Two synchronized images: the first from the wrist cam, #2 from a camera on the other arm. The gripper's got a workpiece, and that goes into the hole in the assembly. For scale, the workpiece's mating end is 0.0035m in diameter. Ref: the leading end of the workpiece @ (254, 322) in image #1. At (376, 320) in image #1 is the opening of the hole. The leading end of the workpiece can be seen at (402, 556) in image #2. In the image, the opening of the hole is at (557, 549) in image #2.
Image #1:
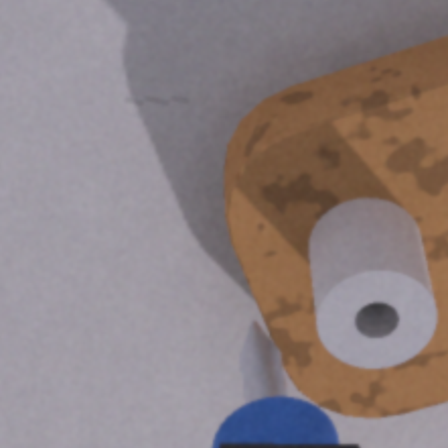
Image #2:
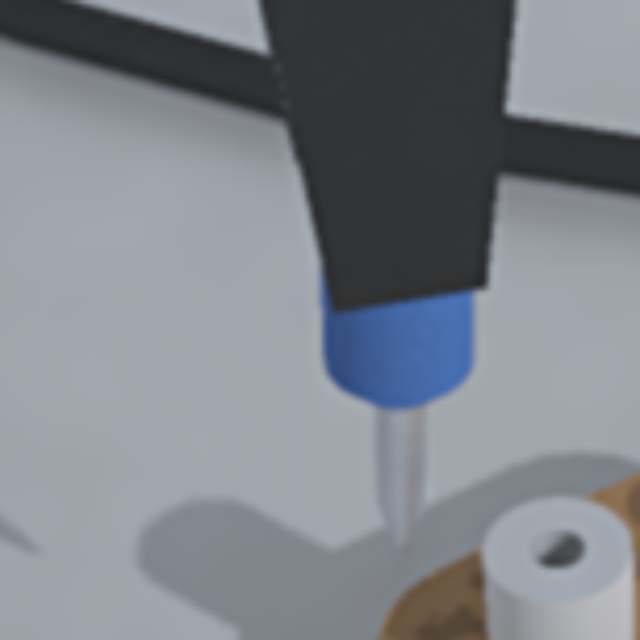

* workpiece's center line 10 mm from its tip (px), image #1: (265, 391)
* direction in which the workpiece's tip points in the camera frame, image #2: [-0.07, 0.79, 0.60]
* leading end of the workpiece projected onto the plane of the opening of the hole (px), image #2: (404, 570)
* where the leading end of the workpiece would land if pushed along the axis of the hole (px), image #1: (253, 313)
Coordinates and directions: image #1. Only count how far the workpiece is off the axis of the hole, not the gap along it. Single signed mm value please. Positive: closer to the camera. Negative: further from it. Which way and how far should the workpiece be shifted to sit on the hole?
-2.2
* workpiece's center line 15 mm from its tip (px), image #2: (399, 386)
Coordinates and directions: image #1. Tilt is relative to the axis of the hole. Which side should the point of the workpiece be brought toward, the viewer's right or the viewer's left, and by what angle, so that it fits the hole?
The viewer's right, 4°
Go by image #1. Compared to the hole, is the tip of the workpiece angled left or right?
Left.
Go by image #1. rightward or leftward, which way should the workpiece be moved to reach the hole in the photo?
rightward
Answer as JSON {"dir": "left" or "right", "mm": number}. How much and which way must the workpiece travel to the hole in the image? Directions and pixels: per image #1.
{"dir": "right", "mm": 10.6}
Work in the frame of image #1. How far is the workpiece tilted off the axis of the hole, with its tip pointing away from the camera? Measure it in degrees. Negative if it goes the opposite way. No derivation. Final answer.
1
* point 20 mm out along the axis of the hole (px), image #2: (547, 331)
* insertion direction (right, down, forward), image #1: [-0.01, -0.55, 0.84]
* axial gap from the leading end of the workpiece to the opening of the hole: 1.4 mm
